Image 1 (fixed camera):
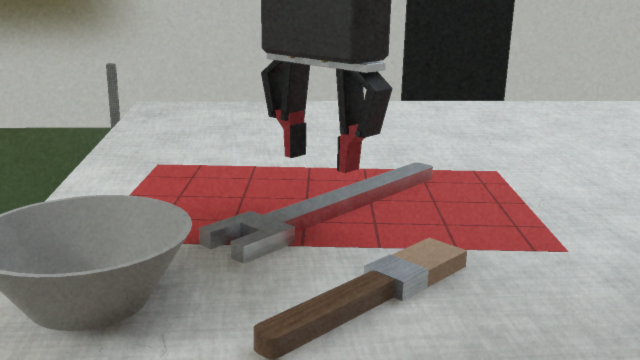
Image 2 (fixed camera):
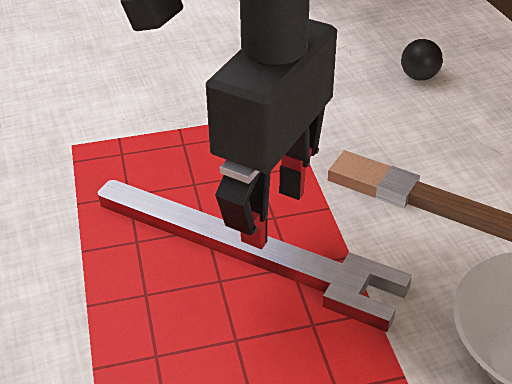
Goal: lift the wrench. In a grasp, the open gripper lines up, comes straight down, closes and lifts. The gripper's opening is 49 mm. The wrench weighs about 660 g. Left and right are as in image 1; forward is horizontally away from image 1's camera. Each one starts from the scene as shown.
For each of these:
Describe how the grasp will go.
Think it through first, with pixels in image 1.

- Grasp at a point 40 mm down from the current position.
Open fingertips: (298, 202) and (342, 217)
Their height above the table: 6 mm
Way in: clear.
The fingers overlap it by 7 mm from their tips.
Width at the pads: 21 mm
Once gripped, the pads press on it head-on.
Weight: about 660 g
Center of mass: (331, 204), 15 mm horizontally from the middle of where it's gripped
The pads can hold that.
Answer: It's held firmly, and lifts cleanly.

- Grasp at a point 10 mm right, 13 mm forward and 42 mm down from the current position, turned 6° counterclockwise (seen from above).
Open fingertips: (308, 200) and (355, 213)
Their height above the table: 4 mm
Way in: clear.
The fingers overlap it by 9 mm from their tips.
Width at the pads: 22 mm
Once gripped, the pads press on it head-on.
Weight: about 660 g
Center of mass: (331, 204), 1 mm horizontally from the middle of where it's gripped
The pads can hold that.
Answer: It's held firmly, and lifts cleanly.

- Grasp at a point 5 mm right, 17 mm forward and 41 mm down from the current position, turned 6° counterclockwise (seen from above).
Open fingertips: (303, 197) and (349, 210)
Their height above the table: 6 mm
Way in: clear.
The fingers overlap it by 7 mm from their tips.
Width at the pads: 22 mm
Once gripped, the pads press on it head-on.
Weight: about 660 g
Center of mass: (331, 204), 1 mm horizontally from the middle of where it's gripped
The pads can hold that.
Answer: It's held firmly, and lifts cleanly.

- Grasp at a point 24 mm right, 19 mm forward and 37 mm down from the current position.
Open fingertips: (326, 192) and (370, 206)
Their height above the table: 9 mm
Way in: clear.
The fingers overlap it by 4 mm from their tips.
Width at the pads: 21 mm
Once gripped, the pads press on it head-on.
Weight: about 660 g
Center of mass: (331, 204), 15 mm horizontally from the middle of where it's gripped
The pads can hold that.
Answer: It's held firmly, and lifts cleanly.

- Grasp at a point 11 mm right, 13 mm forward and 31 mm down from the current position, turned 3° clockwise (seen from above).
Open fingertips: (313, 187) and (354, 202)
Their height above the table: 15 mm
Way in: clear.
Between the pads: nothing. They close 2 mm short of it.
Answer: The fingers miss it, and close on air.

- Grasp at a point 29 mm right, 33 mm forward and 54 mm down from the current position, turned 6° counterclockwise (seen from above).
Open fingertips: (329, 206) and (376, 219)
Their height above the table: -8 mm
Way in: a finger hits the table at (333, 195).
Answer: A finger hits the table on the way in.

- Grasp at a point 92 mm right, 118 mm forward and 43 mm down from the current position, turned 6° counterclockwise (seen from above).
Open fingertips: (391, 168) and (434, 178)
Their height above the table: 3 mm
Way in: clear.
The fingers overlap it by 10 mm from their tips.
Width at the pads: 21 mm
Once gripped, the pads press on it head-on.
Weight: about 660 g
Center of mass: (331, 204), 136 mm horizontally from the middle of where it's gripped
That's more twist than the pads can resist.
Answer: It swings in the fingers, since they grip too far from its center of mass.

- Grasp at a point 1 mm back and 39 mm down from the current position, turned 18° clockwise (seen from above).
Open fingertips: (305, 199) and (334, 218)
Their height above the table: 8 mm
Way in: clear.
The fingers overlap it by 5 mm from their tips.
Width at the pads: 29 mm
Once gripped, the pads press on it about 20° from head-on.
Weight: about 660 g
Center of mass: (331, 204), 15 mm horizontally from the middle of where it's gripped
That's more twist than the pads can resist.
Answer: It swings in the fingers, since they grip too far from its center of mass.
